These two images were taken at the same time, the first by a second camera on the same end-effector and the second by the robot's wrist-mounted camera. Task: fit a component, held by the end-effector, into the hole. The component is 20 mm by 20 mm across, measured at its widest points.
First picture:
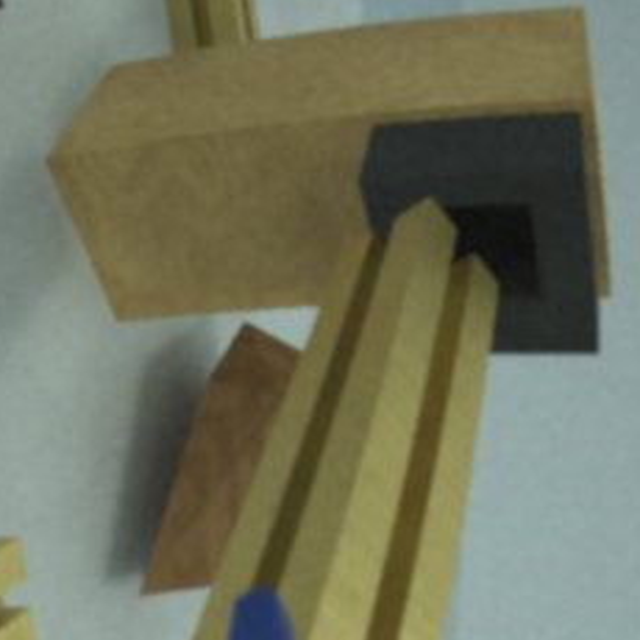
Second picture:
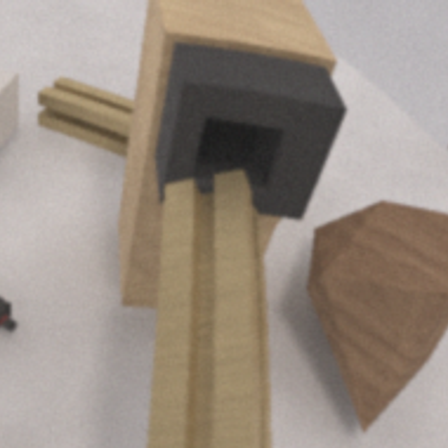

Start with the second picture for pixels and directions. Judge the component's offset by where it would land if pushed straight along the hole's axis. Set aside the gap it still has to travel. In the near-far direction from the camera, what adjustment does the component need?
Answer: Move it nearer the camera.
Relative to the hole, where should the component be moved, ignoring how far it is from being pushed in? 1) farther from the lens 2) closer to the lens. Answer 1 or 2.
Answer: 2
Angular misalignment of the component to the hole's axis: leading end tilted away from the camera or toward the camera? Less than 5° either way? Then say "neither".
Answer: neither
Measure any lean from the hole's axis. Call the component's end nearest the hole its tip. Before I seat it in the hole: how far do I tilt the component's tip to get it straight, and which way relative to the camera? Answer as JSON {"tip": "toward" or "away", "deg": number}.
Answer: {"tip": "toward", "deg": 3}
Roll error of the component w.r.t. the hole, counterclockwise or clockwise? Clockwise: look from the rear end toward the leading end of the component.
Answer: Counterclockwise
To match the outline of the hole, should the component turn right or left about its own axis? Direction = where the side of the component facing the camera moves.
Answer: Right
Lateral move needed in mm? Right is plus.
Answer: 8.4 mm
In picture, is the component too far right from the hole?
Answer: No
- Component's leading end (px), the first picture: [419, 267]
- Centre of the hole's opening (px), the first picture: [480, 255]
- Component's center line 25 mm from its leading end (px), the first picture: [400, 341]
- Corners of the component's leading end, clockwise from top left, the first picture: [340, 250], [430, 196], [498, 285], [408, 332]
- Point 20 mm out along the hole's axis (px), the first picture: [473, 320]
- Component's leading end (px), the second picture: [215, 206]
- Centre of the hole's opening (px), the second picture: [237, 155]
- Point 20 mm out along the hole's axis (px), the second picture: [249, 203]
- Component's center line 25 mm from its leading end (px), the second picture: [215, 272]
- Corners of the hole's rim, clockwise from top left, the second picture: [206, 119], [285, 131], [265, 189], [191, 180]
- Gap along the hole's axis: 11.0 mm
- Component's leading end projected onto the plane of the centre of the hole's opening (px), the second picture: [210, 180]
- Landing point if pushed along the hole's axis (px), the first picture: [425, 233]
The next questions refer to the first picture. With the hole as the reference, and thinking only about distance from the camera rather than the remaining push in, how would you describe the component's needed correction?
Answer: Further from the camera
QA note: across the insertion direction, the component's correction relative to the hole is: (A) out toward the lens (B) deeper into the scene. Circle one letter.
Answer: B
